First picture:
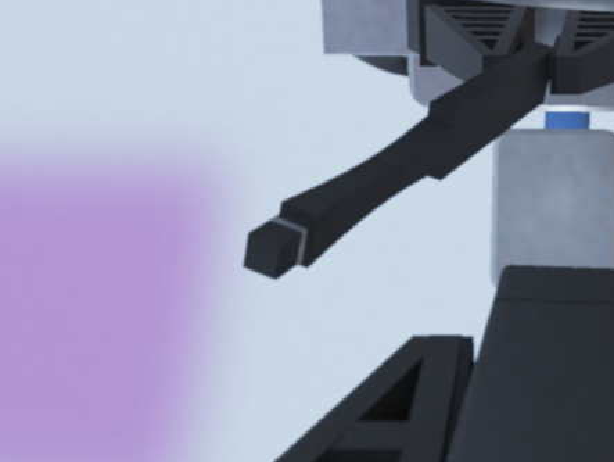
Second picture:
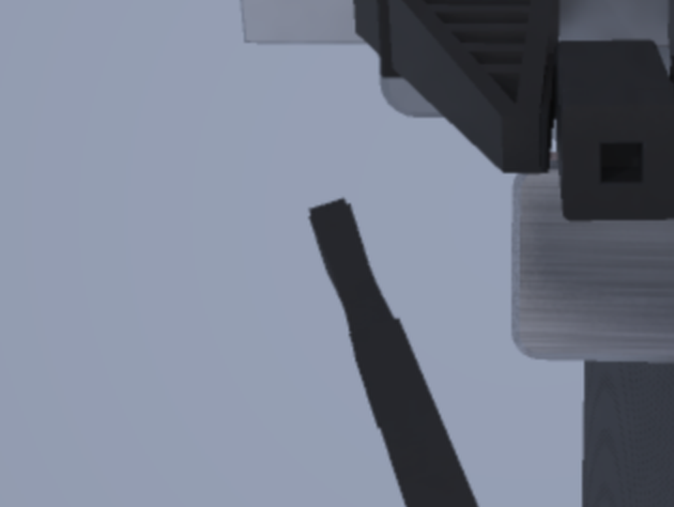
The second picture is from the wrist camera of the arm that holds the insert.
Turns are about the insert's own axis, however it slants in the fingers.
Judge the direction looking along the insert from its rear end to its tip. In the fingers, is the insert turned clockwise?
No
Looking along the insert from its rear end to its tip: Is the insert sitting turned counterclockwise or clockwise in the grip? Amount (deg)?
Counterclockwise, 14°
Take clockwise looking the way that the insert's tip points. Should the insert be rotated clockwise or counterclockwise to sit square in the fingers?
Clockwise
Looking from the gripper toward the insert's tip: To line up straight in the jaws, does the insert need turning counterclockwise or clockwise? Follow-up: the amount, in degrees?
Clockwise, 14°
